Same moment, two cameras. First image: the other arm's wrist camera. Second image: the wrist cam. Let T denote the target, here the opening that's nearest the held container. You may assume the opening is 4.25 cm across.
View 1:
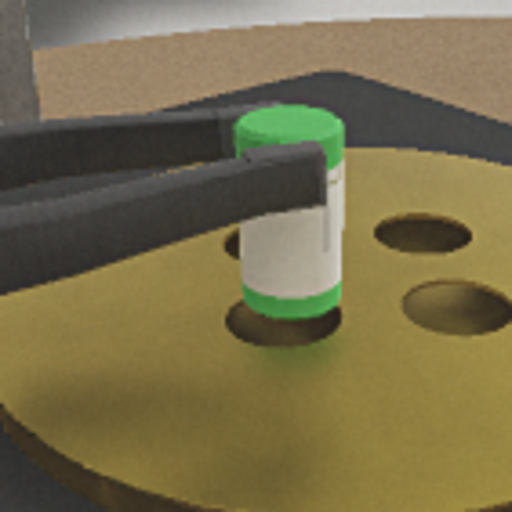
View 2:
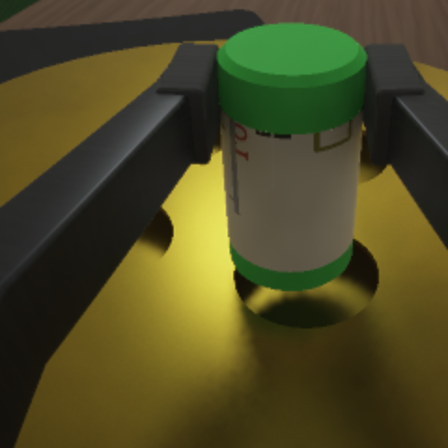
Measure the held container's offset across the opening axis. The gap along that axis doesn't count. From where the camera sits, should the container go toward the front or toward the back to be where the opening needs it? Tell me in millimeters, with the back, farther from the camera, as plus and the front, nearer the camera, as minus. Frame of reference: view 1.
-5.6 mm
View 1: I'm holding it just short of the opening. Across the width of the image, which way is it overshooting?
To the right.
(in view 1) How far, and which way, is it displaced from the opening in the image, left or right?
3.3 mm right
